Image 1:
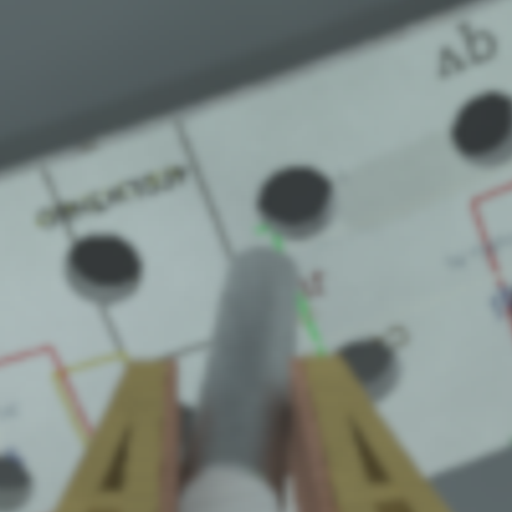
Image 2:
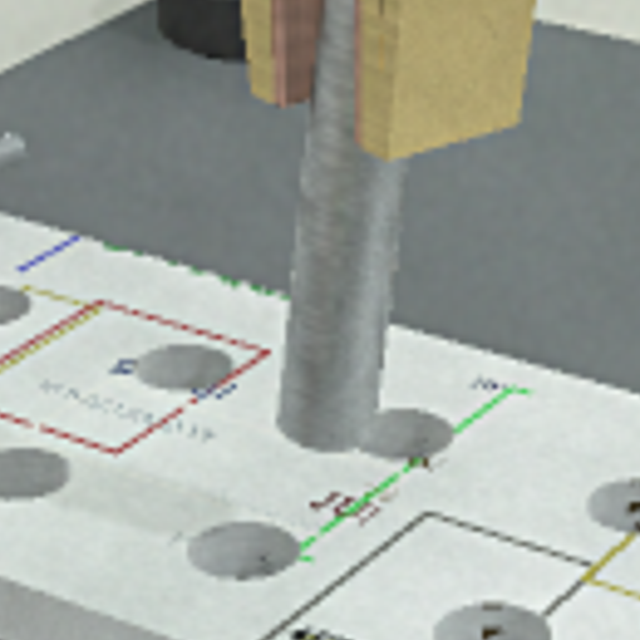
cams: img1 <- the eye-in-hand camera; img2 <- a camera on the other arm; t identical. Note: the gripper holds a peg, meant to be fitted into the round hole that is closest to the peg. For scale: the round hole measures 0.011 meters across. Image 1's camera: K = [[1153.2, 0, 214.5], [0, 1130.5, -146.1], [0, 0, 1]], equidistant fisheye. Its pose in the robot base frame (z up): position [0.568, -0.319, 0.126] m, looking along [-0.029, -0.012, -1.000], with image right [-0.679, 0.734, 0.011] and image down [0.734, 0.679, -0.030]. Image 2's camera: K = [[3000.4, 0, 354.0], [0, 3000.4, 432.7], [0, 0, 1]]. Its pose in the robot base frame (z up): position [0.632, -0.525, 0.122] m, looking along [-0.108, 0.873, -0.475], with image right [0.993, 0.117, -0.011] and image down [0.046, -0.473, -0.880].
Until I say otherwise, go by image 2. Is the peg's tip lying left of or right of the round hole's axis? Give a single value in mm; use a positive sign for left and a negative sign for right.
-8.0
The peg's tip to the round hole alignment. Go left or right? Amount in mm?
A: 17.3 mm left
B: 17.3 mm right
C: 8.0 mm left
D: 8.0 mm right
C
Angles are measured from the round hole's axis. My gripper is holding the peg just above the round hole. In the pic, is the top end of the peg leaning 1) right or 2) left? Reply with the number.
1
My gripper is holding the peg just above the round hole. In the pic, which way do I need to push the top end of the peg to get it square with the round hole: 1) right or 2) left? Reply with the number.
2
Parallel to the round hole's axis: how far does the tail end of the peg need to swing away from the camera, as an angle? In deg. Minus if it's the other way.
+3
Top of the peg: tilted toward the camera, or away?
Toward
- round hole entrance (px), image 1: [297, 203]
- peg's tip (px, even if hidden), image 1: [262, 277]
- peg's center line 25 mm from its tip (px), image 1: [249, 369]
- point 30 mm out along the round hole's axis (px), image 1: [319, 275]
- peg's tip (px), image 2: [325, 429]
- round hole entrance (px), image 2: [243, 550]
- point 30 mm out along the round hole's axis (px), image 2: [234, 266]
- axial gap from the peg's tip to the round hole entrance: 13.4 mm
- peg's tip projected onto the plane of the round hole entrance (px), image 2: [327, 553]
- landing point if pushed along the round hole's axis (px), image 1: [257, 245]
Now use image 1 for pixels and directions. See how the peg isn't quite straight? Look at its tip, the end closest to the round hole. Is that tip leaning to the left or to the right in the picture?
Right
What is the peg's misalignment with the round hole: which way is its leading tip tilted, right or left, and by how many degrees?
Right, 7 degrees
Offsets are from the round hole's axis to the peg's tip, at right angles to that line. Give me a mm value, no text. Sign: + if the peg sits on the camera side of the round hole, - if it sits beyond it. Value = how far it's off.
-4.8
